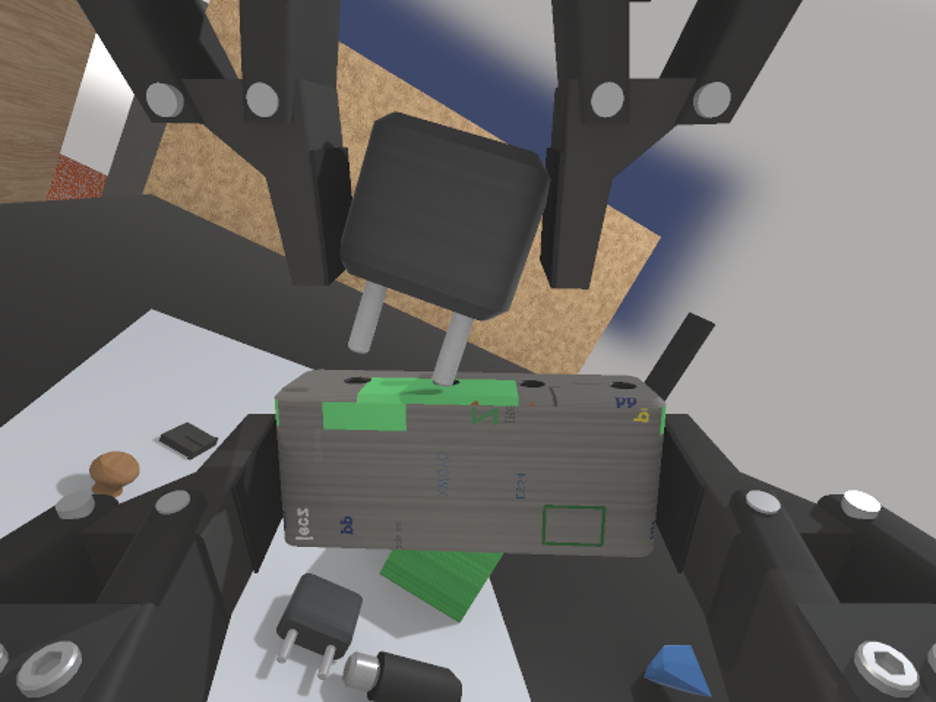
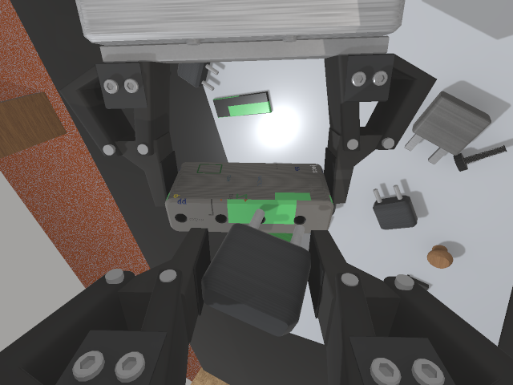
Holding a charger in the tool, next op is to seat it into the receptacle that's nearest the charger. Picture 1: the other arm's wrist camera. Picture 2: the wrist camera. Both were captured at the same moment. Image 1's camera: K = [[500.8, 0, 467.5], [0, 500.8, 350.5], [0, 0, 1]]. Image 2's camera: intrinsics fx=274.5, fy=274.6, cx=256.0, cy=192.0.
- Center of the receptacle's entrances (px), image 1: (401, 381)
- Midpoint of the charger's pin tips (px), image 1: (398, 366)
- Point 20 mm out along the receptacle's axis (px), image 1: (400, 287)
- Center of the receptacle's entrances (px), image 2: (279, 219)
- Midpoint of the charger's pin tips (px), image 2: (280, 219)
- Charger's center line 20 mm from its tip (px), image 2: (267, 253)
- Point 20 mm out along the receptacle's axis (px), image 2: (281, 253)
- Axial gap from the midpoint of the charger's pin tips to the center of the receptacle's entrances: 4.1 mm
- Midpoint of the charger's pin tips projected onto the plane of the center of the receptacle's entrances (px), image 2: (279, 213)
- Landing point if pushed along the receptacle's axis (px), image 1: (399, 386)
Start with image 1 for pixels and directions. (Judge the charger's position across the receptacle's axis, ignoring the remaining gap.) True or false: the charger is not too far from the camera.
True
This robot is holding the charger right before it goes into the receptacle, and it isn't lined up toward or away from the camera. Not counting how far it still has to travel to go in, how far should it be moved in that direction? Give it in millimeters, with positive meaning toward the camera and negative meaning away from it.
-4.0 mm
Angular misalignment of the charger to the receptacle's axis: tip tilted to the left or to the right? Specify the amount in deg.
18° left
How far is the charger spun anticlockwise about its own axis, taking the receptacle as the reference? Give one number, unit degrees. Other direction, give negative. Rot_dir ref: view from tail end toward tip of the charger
-12
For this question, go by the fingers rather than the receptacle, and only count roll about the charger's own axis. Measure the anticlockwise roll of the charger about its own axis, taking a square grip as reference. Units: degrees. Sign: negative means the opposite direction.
-11
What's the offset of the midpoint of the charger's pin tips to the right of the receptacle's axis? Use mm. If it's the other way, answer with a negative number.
-0.5
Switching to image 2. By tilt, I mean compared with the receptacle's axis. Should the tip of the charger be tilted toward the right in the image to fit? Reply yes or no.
no
